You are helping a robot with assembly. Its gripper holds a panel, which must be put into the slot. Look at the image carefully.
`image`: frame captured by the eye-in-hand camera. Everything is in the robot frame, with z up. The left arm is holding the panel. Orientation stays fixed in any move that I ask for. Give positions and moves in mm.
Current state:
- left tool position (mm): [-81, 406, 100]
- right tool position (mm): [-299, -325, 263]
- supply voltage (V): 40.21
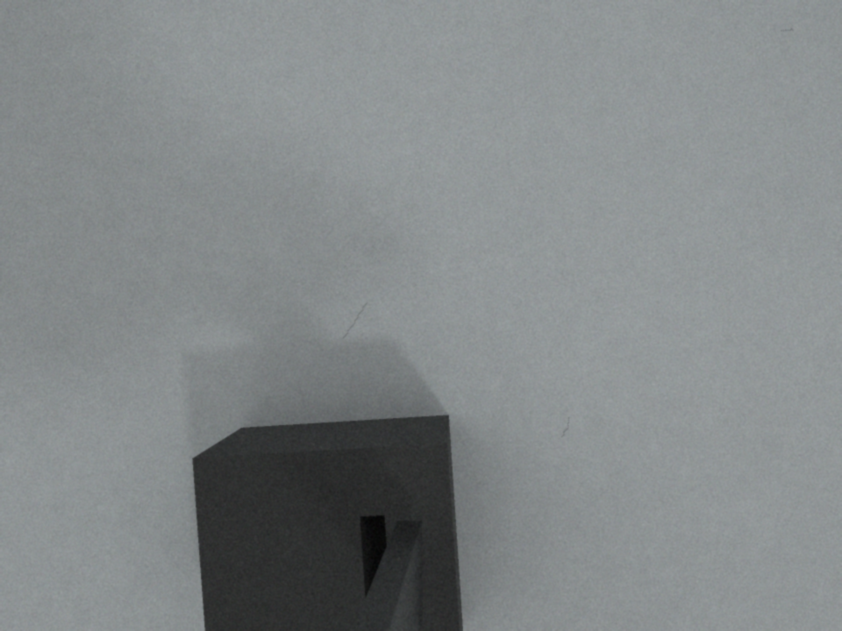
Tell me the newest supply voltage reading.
40.21 V
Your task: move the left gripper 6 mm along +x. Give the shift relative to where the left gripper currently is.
[6, 0, 0]
